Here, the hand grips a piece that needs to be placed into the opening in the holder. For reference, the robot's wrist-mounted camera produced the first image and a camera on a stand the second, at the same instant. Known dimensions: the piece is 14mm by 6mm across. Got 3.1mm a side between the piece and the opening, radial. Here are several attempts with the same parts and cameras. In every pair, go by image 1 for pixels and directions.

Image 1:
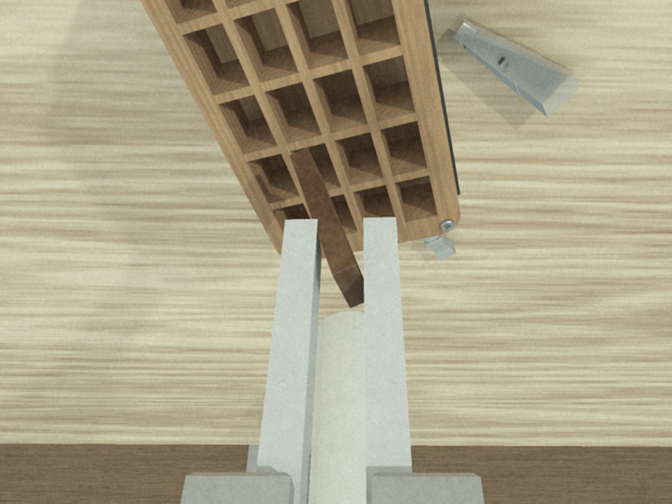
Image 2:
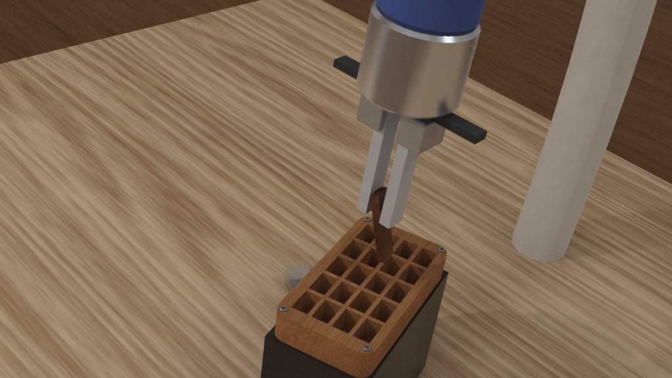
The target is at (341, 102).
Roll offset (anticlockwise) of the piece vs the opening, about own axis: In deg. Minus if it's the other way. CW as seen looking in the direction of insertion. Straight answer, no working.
2
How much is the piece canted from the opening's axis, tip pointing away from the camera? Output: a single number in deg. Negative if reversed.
5
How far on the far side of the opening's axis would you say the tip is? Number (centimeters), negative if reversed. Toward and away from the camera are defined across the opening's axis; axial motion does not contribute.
1.30
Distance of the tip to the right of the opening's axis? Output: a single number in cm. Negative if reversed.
-1.02
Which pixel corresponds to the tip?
(306, 168)
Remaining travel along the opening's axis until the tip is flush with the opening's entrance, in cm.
1.62 cm

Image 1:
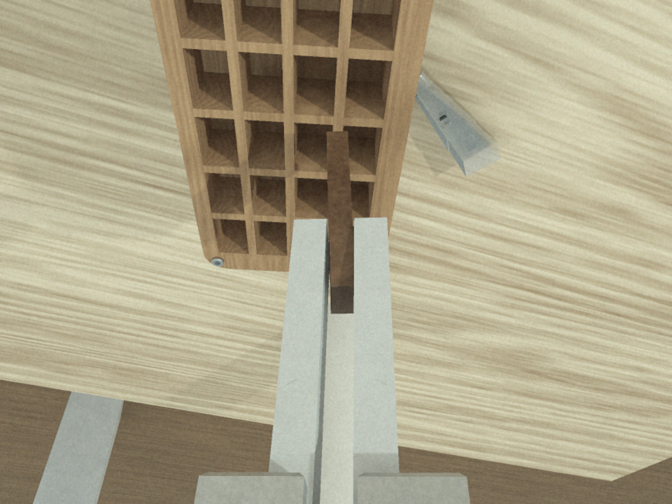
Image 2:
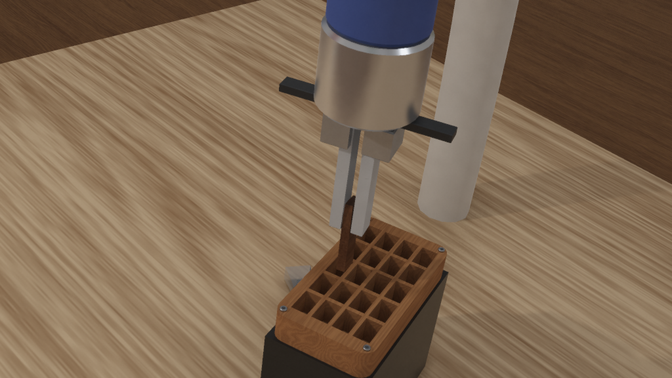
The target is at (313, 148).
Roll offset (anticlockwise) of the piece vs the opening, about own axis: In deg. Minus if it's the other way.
3
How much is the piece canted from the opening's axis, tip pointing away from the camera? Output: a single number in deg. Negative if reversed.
-4
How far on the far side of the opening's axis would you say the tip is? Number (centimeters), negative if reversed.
-1.02
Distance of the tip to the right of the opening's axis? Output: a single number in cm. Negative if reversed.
0.74
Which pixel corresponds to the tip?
(336, 148)
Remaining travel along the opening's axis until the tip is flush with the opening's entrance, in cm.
1.09 cm

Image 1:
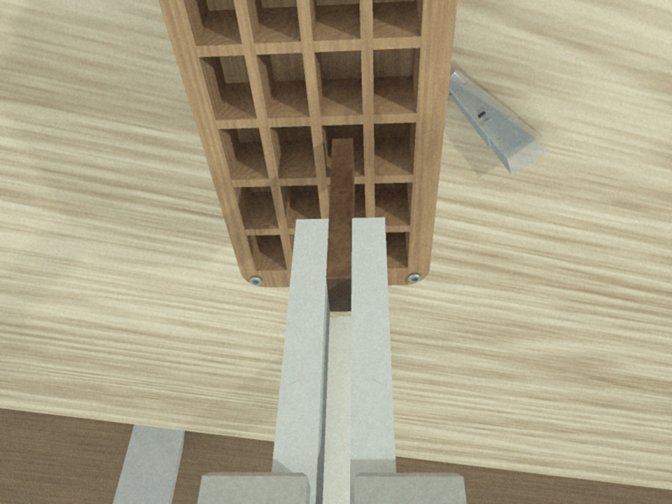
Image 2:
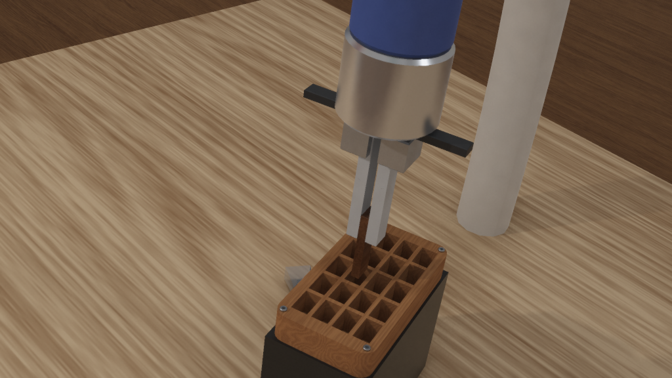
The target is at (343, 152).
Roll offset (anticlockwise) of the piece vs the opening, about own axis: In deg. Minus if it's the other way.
0
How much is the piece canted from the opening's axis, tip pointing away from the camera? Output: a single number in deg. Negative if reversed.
0
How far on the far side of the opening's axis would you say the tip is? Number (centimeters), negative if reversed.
0.00
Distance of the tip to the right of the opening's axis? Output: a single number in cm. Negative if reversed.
0.00
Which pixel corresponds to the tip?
(343, 156)
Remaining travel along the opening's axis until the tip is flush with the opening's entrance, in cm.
0.22 cm

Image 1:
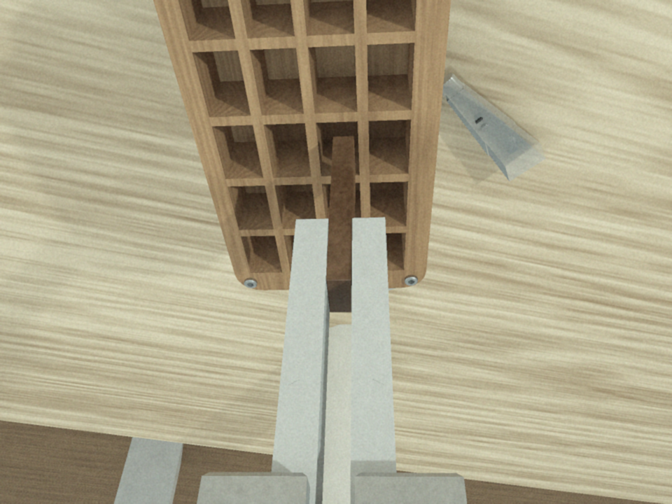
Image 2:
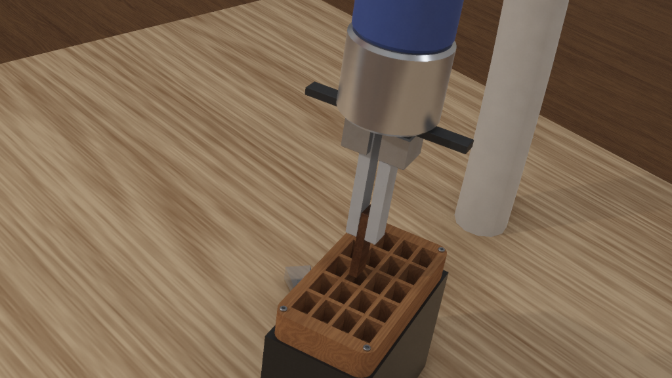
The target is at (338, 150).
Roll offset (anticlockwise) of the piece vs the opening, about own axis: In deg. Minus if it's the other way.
0
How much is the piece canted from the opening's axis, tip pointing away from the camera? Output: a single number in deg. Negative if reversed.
-3
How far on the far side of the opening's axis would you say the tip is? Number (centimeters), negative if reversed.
0.03
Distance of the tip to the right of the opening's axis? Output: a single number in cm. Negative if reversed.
0.19
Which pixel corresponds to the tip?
(344, 154)
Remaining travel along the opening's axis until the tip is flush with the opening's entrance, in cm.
0.16 cm
